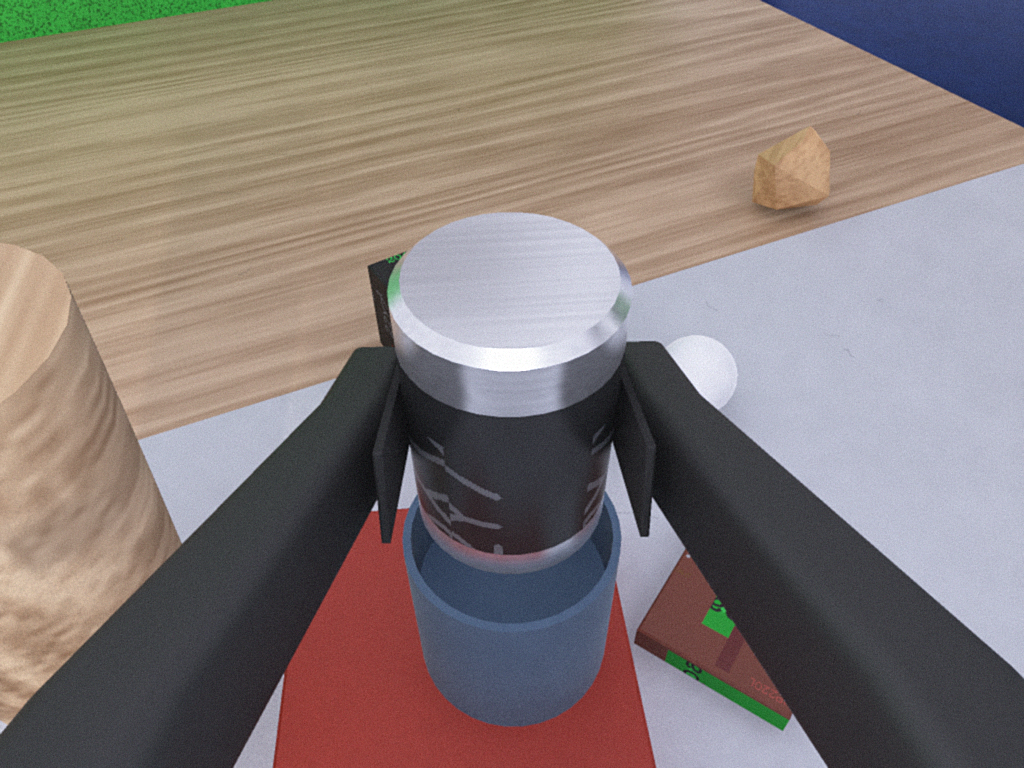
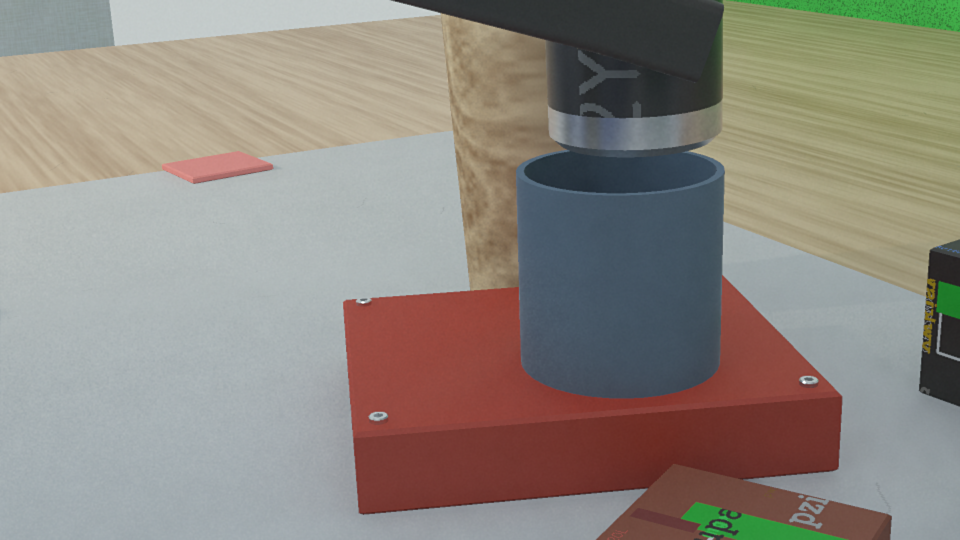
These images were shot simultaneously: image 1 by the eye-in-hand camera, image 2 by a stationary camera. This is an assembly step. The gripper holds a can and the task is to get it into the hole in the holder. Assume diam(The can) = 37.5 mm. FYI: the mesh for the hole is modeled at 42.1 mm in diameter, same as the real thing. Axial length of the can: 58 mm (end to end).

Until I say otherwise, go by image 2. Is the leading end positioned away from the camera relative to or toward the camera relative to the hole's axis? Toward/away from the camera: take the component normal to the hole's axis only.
Away
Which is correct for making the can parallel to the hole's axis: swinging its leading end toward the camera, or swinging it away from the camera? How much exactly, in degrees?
Toward, 1 degree
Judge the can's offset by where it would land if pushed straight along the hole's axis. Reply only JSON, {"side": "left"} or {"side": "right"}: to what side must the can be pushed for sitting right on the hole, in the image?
{"side": "left"}
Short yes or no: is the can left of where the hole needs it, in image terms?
No
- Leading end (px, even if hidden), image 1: (511, 498)
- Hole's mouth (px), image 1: (511, 530)
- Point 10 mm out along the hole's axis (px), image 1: (511, 501)
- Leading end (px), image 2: (635, 138)
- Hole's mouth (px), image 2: (619, 168)
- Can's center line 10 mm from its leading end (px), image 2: (634, 93)
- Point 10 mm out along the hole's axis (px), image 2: (619, 123)
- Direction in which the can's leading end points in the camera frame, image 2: [0.06, 0.95, 0.31]
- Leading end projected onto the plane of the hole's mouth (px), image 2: (635, 168)
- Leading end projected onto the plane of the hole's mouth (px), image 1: (511, 516)
